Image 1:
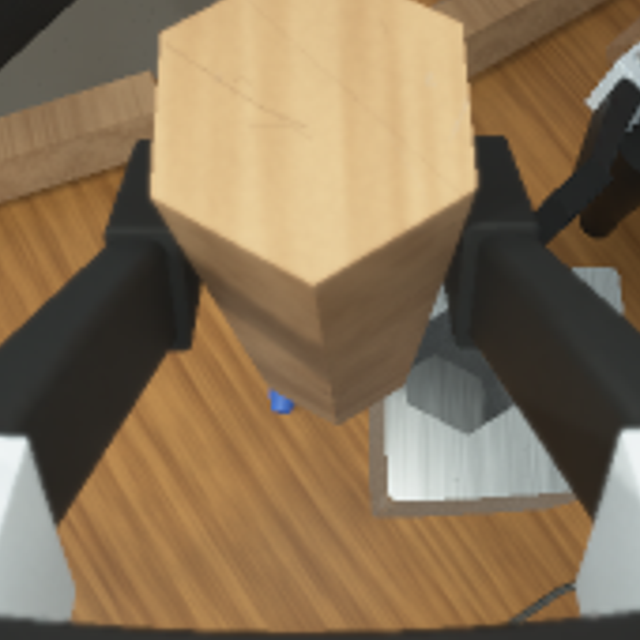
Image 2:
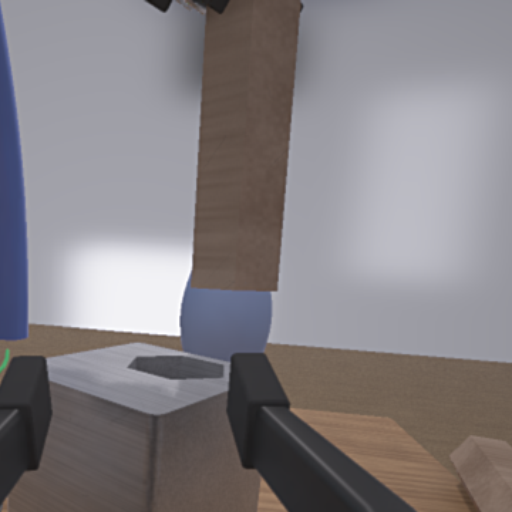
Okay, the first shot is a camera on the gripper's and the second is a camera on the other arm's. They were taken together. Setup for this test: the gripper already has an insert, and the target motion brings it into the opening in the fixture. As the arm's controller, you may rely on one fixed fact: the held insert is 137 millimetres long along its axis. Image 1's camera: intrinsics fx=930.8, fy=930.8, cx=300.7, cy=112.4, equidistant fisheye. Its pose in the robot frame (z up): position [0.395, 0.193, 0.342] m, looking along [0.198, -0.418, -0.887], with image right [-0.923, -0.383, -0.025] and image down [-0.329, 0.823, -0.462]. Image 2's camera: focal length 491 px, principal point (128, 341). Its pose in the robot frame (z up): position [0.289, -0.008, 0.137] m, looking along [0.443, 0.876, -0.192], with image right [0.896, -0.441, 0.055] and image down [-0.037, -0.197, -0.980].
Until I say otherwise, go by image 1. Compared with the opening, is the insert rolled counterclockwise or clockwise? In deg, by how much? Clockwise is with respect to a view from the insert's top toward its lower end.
0°
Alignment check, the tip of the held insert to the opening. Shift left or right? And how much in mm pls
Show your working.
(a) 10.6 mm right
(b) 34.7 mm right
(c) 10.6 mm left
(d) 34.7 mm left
Lower end at (336, 350), opening at (464, 367)
Gap along the axis ≈ 25.8 mm
Pushed straight in, it lands at (335, 371)
Its miss has a component of 129.8 px left
Scale that way ≈ 3.74 px/mm
Offset = 129.8 / 3.74 = 34.7 mm
Final answer: b
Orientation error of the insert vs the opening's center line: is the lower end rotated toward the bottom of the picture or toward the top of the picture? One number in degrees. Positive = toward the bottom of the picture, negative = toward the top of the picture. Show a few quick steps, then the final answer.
Lower end at (336, 350)
50 mm back along its center line: (331, 303)
If it were straight, that would be at (339, 291)
The difference has a component of 12.0 px toward the bottom of the picture
At about 5.07 px/mm, that's 12.0 / 5.07 = 2.4 mm
Its top leans asin(2.4 / 50) = 3° that way, so its lower end points toward the top of the picture
Final answer: -3
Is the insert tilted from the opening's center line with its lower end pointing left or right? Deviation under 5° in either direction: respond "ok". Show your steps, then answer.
Lower end at (336, 350)
50 mm back along its center line: (331, 303)
If it were straight, that would be at (339, 291)
The difference has a component of 7.6 px left
At about 5.32 px/mm, that's 7.6 / 5.32 = 1.4 mm
Its top leans asin(1.4 / 50) = 2° that way, so its lower end points right
Final answer: ok
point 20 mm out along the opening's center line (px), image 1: (476, 350)
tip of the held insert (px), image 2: (232, 289)
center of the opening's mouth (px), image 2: (177, 366)
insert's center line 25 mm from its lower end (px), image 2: (237, 223)
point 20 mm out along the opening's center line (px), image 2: (181, 309)
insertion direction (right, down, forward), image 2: [-0.06, 0.98, 0.19]
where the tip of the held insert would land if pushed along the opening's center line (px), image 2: (226, 353)
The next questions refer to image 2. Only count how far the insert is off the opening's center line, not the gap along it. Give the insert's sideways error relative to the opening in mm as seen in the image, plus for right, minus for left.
+17.8 mm
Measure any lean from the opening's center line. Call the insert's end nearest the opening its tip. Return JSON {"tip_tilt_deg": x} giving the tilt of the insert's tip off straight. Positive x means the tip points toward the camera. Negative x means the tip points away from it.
{"tip_tilt_deg": 3}
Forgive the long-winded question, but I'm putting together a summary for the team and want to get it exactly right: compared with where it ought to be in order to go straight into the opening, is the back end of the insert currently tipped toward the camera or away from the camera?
Away
